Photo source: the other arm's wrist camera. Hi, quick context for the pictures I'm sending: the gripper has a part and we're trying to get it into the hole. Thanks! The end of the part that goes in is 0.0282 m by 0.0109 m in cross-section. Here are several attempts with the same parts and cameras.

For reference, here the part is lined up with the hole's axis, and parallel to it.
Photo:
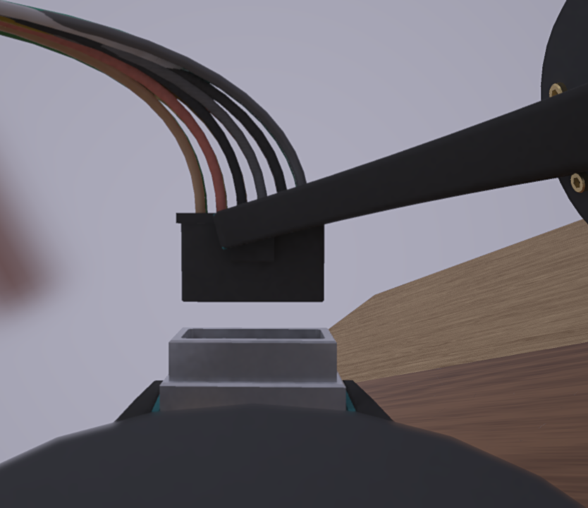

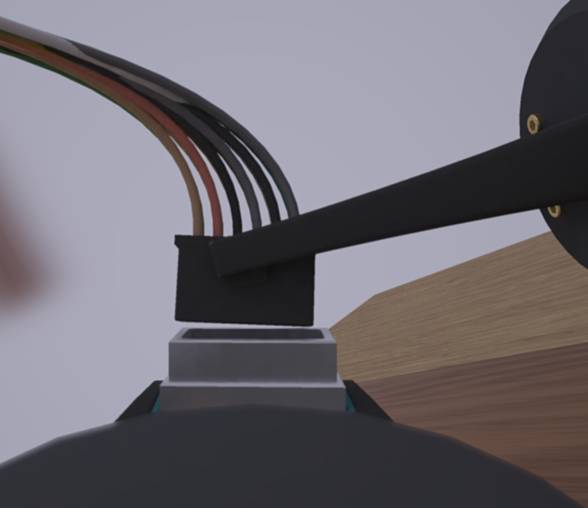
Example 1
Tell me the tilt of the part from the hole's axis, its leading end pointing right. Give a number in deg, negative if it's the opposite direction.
-2

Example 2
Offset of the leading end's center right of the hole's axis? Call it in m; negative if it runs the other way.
-0.0019

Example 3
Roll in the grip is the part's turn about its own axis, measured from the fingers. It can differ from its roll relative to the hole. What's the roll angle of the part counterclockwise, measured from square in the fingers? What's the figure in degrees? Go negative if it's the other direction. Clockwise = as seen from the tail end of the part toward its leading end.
0

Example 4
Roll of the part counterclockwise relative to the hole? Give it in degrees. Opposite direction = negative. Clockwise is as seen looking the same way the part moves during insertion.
1

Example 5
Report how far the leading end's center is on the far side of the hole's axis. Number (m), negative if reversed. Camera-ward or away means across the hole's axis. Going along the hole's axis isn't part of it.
0.0021

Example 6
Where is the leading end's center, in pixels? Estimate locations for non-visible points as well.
(244,324)

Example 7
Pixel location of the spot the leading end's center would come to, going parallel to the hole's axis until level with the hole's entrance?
(244,331)

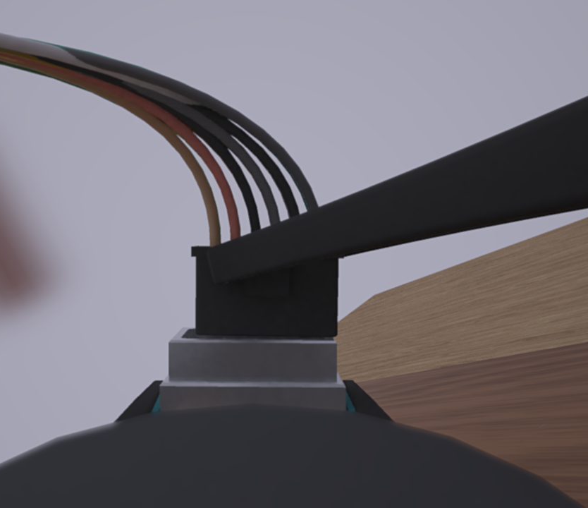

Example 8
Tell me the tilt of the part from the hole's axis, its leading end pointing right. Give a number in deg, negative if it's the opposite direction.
-1

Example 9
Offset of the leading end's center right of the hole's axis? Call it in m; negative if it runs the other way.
0.0026

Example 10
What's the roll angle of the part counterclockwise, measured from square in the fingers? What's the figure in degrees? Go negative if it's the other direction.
25

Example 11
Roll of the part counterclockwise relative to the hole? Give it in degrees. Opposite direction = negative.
1

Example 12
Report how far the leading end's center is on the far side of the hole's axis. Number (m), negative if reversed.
0.0001

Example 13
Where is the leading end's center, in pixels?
(265,331)

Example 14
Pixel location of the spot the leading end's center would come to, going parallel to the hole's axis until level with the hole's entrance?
(265,333)

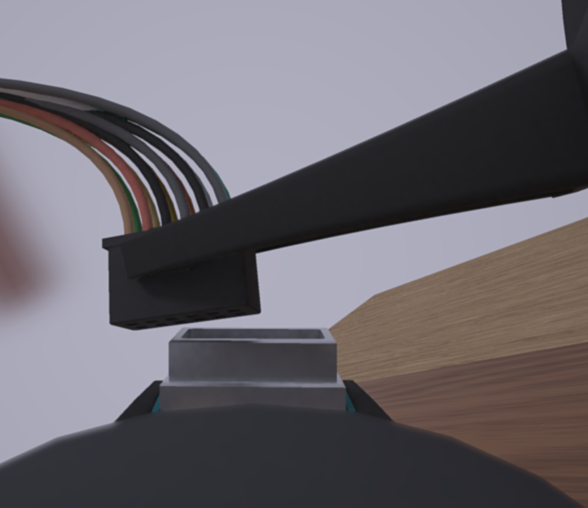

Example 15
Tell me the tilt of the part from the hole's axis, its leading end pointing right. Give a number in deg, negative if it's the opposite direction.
4

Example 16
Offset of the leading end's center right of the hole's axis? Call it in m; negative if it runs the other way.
-0.0135

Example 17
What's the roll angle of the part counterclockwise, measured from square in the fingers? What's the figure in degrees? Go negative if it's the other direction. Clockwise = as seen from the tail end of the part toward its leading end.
12

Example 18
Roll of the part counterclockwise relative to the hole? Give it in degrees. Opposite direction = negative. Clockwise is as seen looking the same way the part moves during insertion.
-13

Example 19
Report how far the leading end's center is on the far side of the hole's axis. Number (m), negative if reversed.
-0.0050

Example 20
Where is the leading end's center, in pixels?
(186,319)

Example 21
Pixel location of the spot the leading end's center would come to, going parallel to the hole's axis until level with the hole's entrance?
(186,339)

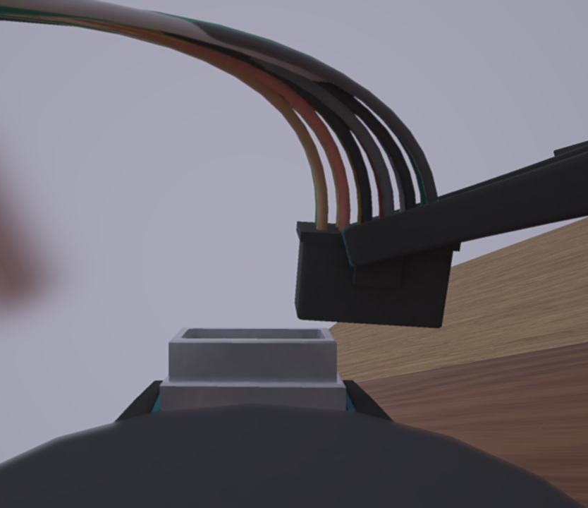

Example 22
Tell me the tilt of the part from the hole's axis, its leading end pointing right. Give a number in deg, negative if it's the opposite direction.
-5

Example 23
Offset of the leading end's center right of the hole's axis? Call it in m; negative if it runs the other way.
0.0227

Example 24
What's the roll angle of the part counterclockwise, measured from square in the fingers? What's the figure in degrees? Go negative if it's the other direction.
0

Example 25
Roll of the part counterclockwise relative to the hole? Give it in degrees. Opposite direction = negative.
1

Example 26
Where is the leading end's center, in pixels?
(364,315)

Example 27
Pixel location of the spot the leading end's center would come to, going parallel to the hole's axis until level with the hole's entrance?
(364,334)

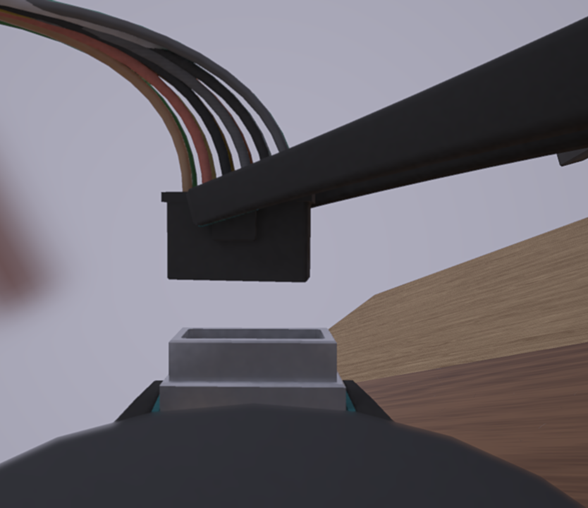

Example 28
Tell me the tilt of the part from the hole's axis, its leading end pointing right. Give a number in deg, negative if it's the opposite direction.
0

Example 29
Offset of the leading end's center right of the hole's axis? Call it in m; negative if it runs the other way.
-0.0027

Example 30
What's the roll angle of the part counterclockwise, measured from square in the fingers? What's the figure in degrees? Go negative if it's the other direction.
9

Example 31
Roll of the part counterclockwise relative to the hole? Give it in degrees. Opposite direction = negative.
-8

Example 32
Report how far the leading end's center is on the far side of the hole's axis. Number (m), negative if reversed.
0.0002

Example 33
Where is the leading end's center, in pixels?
(240,278)

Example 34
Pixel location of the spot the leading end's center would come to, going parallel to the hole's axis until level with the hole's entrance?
(240,333)

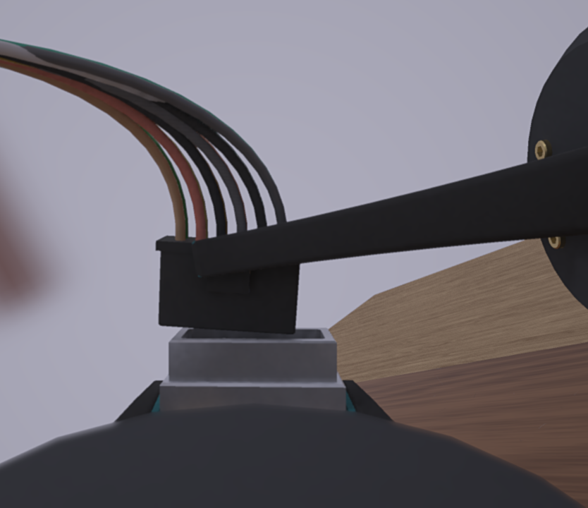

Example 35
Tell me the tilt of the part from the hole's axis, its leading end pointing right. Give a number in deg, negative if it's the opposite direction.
-3

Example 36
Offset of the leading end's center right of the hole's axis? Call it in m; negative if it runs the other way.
-0.0053

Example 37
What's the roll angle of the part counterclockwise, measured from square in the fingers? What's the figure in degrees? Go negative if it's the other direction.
0

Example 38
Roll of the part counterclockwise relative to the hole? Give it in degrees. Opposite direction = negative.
0

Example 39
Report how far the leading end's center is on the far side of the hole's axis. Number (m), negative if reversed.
0.0036

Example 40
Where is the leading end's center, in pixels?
(228,323)

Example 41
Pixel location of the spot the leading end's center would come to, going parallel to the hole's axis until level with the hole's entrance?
(228,330)

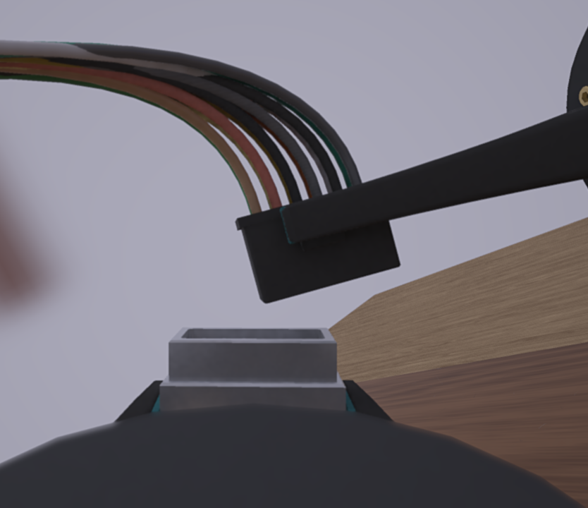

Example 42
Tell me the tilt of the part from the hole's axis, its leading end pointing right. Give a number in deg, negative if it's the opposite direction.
15

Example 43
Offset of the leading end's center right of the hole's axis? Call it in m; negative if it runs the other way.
0.0153

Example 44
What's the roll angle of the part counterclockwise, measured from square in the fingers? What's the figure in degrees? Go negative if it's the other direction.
1

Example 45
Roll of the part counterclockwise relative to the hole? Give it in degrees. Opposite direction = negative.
6

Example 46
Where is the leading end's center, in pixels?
(328,283)

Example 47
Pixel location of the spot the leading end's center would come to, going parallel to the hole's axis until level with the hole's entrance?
(328,333)
